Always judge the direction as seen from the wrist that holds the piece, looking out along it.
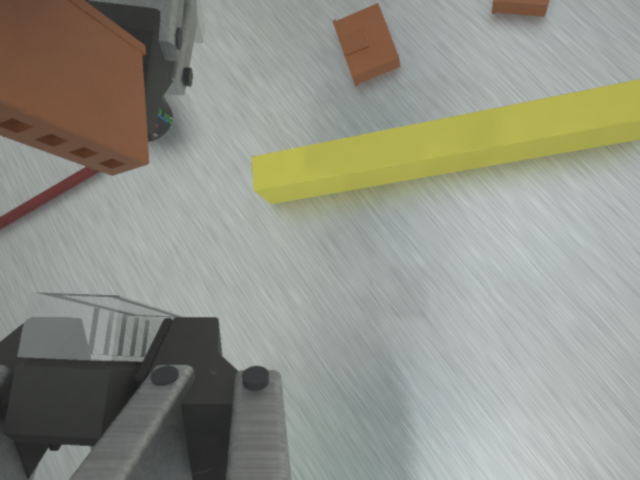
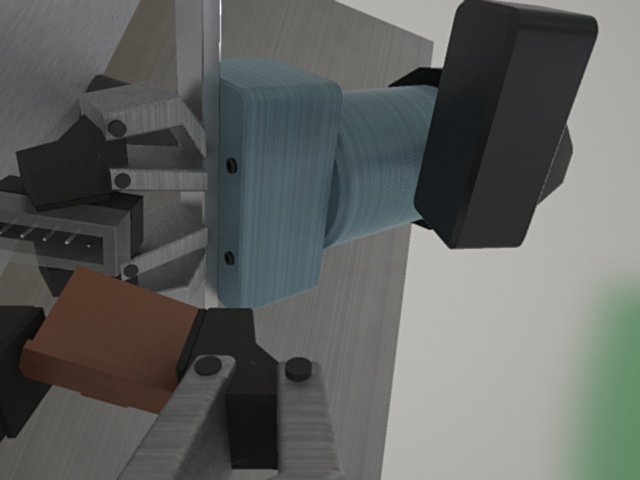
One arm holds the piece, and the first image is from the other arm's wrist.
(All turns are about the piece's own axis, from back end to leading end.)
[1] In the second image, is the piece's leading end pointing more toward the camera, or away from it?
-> away
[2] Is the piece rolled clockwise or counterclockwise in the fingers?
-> clockwise
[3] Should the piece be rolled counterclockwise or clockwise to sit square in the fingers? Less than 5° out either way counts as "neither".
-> counterclockwise
